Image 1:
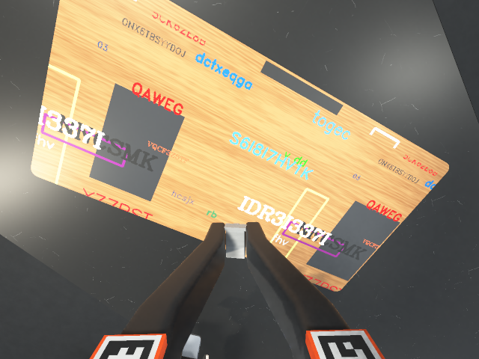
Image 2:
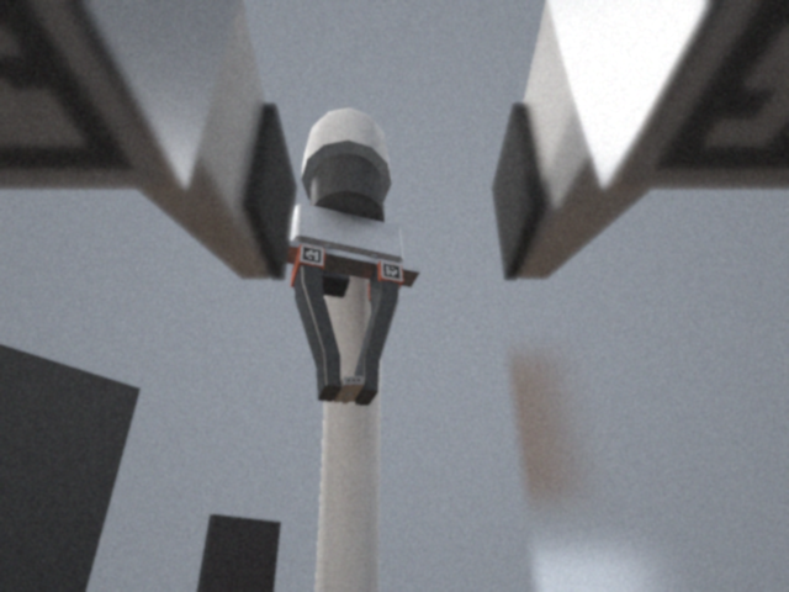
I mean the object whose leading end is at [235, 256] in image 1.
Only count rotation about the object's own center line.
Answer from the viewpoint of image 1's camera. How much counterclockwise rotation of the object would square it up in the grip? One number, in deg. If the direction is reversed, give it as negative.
+9
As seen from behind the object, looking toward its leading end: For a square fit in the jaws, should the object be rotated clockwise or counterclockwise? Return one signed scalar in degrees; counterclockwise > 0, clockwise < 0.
+9
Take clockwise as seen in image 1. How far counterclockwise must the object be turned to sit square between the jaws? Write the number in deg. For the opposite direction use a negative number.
+9
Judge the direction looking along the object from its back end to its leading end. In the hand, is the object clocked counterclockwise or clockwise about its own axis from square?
clockwise
